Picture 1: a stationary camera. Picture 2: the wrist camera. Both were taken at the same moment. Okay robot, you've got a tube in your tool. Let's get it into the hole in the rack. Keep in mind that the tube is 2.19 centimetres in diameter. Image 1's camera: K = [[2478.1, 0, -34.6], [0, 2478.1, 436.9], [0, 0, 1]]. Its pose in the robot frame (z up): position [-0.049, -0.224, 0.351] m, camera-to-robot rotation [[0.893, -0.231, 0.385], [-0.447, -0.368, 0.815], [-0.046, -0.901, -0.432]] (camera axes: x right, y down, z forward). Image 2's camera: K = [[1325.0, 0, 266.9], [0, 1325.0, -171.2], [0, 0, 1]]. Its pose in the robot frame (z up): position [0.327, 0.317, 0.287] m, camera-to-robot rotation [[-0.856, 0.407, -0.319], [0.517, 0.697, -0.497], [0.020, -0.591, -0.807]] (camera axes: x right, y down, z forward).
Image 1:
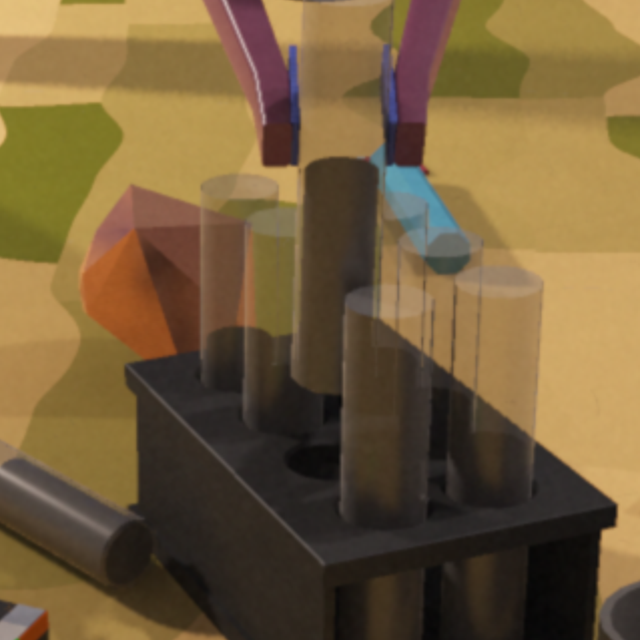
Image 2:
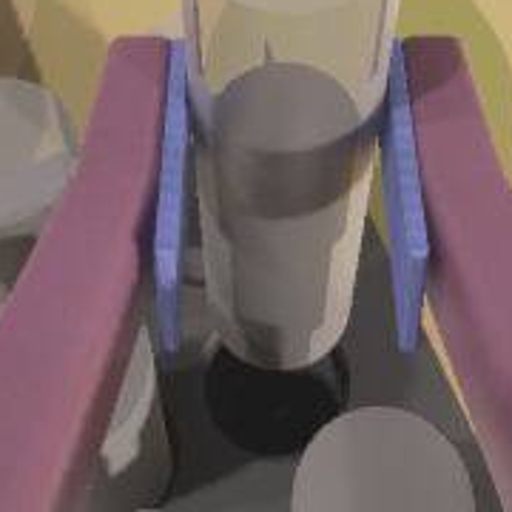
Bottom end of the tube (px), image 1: x=333, y=377
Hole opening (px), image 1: x=331, y=459
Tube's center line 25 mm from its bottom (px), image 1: x=336, y=290
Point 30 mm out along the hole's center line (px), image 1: x=333, y=356
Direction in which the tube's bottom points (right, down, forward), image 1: [0.03, 0.88, 0.47]
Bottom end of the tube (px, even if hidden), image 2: x=279, y=298
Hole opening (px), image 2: x=273, y=379
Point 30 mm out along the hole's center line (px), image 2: x=278, y=328
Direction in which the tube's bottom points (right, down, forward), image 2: [-0.01, 0.62, 0.78]
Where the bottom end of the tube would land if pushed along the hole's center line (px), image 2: x=274, y=346
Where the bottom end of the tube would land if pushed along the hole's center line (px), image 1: x=331, y=468
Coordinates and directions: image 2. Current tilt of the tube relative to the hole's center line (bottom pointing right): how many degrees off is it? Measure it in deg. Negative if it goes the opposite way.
1
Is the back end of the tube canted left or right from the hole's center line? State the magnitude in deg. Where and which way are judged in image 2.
Left, 1 degree
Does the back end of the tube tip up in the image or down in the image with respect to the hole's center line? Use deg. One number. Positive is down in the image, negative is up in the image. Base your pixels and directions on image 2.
-2
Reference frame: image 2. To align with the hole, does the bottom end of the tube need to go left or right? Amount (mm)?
0 mm
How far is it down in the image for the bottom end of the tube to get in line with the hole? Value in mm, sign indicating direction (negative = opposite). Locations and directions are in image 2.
5
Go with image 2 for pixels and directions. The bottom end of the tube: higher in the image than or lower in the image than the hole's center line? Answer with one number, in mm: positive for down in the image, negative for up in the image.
-5
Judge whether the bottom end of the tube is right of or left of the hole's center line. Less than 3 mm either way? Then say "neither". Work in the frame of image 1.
neither
